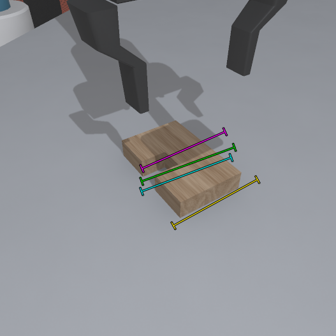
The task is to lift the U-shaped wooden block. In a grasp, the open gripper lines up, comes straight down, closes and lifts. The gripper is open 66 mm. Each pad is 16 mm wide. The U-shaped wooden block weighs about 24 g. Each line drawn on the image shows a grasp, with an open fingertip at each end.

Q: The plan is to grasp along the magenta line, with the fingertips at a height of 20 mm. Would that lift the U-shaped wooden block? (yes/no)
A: no
